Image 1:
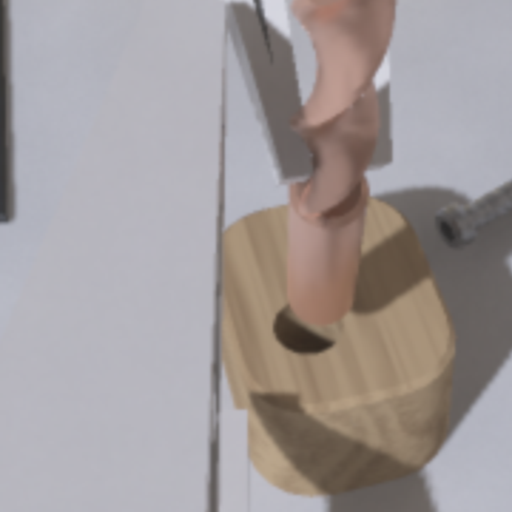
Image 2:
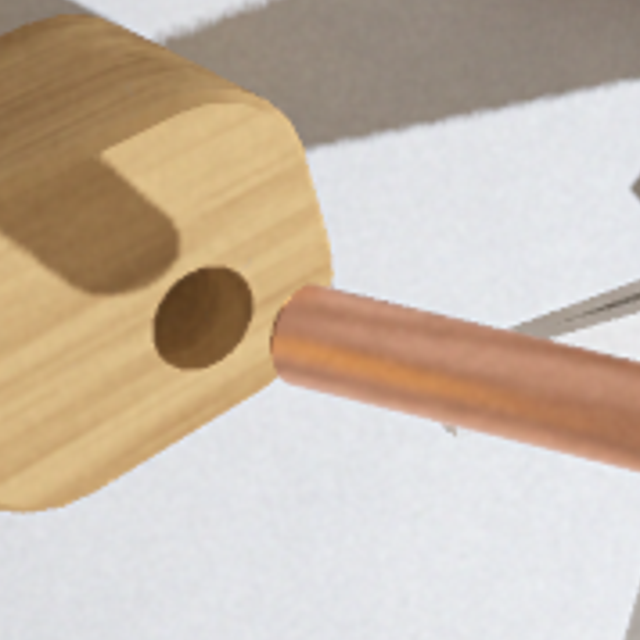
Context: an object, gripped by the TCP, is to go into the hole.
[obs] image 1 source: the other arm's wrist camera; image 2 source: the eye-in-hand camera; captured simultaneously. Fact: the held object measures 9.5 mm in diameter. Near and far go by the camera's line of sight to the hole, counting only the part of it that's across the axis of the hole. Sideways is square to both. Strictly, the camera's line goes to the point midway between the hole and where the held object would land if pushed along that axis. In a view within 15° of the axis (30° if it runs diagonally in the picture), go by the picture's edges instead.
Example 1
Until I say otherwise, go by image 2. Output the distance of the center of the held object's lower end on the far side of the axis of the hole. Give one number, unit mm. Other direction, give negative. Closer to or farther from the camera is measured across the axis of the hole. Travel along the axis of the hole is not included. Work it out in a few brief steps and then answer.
Image 2: leading end at x=295, y=332, hole at x=204, y=318
Image 1: leading end at x=320, y=295, hole at x=308, y=326
Let g be the gap along the axis, d the offset away from image 2's camera, and s the offset downward in image 2
s ≈ -3.2 mm
In image 2 it looks 7.1 mm out along the axis: 0.66 g + 0.75 d + 0.01 s = 7.1
In image 1 it looks 4.2 mm out along the axis: 0.61 g - 0.55 d + 0.56 s = 4.2
Solving: g = 10.3 mm, d = 0.5 mm
Answer: 0.5

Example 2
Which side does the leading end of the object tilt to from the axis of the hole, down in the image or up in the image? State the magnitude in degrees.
down, 16 degrees

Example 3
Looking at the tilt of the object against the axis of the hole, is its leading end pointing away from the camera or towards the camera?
towards
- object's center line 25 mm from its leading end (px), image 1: x=325, y=232
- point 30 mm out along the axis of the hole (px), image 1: x=302, y=187
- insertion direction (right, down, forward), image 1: [0.01, 0.68, 0.73]
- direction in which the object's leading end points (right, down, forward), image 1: [-0.04, 0.38, 0.92]
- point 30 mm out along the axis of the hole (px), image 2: x=413, y=449
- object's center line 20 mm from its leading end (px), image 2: x=494, y=381
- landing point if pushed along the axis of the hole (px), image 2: x=227, y=291
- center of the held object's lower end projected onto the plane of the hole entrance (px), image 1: x=322, y=339

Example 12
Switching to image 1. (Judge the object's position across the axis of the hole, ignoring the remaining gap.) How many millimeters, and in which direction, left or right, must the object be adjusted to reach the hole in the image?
2.0 mm, left
